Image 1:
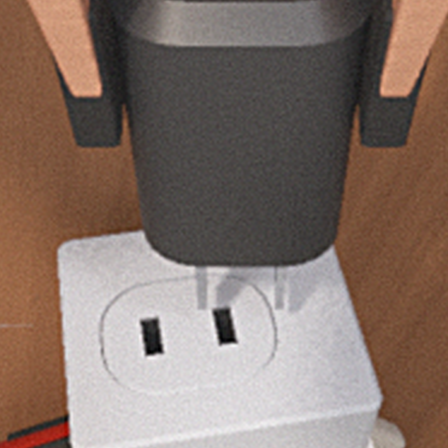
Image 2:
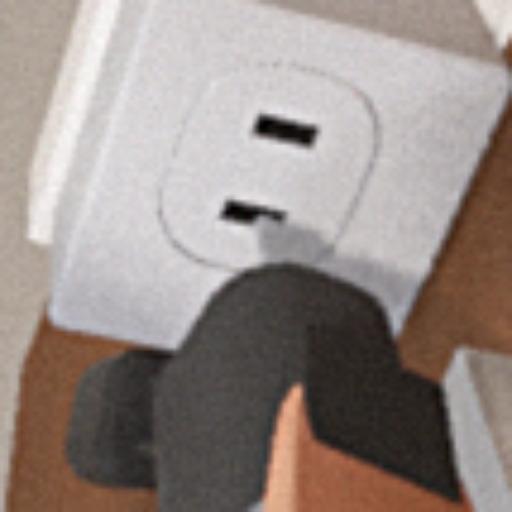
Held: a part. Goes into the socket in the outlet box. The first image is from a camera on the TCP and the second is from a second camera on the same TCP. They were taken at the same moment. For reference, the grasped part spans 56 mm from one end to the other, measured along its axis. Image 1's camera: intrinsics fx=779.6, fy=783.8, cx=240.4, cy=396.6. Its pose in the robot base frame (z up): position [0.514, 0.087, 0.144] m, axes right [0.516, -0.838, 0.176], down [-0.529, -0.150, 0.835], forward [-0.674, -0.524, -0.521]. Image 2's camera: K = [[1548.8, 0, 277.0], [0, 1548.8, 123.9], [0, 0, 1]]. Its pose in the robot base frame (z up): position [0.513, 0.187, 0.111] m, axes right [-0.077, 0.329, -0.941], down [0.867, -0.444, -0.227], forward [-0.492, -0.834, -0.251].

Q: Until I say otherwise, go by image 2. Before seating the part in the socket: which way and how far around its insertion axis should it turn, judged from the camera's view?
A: counterclockwise 10°

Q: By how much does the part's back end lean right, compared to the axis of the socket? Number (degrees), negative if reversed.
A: 0

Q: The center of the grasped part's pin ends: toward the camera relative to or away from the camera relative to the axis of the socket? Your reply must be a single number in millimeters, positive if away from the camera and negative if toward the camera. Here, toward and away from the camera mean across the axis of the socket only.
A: 8.6

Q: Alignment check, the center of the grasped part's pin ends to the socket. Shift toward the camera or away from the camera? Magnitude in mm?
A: 8.6 mm toward

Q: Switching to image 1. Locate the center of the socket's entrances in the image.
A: [188, 330]

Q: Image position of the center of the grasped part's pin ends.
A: [240, 297]

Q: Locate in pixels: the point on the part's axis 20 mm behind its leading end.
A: [240, 209]

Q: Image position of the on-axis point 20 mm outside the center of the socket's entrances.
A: [180, 251]

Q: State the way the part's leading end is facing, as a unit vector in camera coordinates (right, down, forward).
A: [0.00, 0.53, 0.85]

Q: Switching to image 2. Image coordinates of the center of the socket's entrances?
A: [269, 174]

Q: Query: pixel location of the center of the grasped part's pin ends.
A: [254, 265]

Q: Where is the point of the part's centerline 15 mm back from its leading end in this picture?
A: [267, 342]

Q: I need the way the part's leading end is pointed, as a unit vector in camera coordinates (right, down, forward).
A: [-0.11, -0.51, 0.86]

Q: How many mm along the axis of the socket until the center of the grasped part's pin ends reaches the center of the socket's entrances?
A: 6.4 mm

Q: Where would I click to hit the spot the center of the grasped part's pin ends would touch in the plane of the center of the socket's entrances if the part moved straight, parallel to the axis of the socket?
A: [250, 235]

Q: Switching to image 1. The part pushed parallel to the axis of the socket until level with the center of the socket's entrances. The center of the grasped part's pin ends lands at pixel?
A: [240, 320]
